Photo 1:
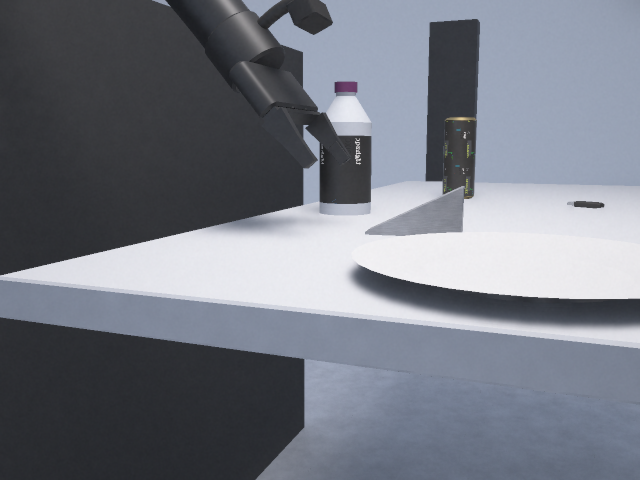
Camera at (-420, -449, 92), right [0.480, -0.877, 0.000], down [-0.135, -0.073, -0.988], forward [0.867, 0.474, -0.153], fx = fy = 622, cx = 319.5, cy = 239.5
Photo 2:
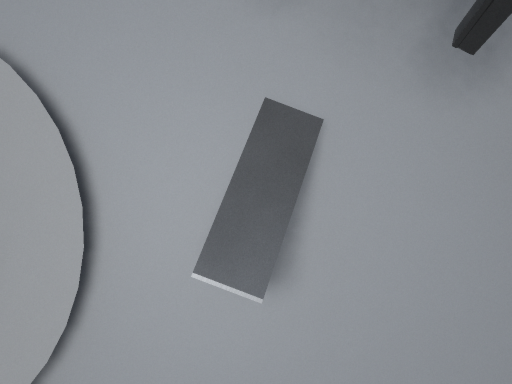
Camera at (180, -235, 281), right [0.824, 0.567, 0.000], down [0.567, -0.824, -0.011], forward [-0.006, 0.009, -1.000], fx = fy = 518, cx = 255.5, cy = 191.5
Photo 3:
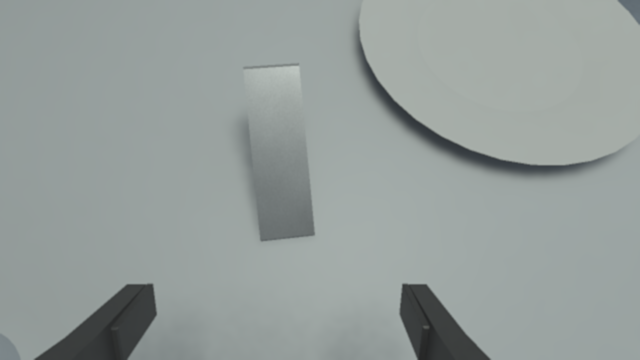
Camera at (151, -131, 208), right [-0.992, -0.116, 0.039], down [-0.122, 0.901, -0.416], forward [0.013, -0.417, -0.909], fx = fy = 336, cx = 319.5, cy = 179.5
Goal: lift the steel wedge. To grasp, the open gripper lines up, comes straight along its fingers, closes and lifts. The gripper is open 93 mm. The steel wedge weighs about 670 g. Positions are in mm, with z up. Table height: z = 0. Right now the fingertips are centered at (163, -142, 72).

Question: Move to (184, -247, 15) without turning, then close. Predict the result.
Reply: It's held firmly, and lifts cleanly.
